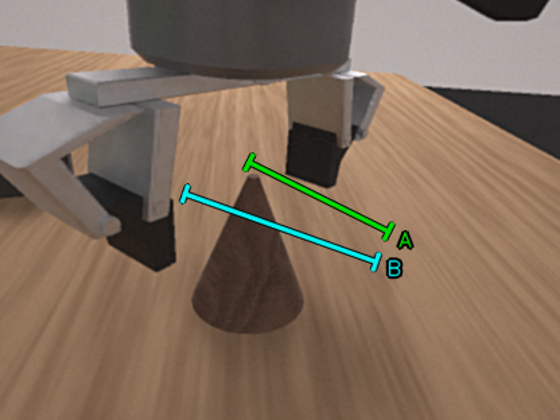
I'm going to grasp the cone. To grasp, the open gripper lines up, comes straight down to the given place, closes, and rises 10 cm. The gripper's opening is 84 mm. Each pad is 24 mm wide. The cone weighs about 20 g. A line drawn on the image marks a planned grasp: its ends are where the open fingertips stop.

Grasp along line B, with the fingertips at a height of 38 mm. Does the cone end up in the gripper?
Yes.
